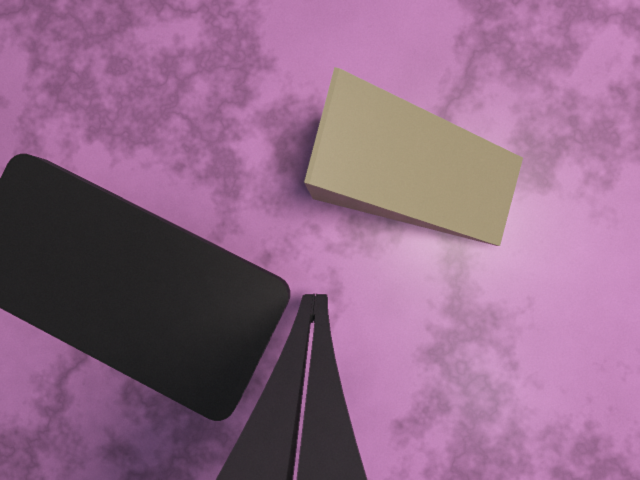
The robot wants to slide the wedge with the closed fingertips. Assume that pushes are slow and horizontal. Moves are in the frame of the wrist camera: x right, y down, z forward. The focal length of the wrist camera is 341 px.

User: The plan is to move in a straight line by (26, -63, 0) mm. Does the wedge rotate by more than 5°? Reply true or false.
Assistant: true

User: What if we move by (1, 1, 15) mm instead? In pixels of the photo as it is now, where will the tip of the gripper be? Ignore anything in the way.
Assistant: (317, 294)

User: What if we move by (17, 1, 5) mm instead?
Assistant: (352, 298)

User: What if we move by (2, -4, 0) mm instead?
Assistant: (320, 288)
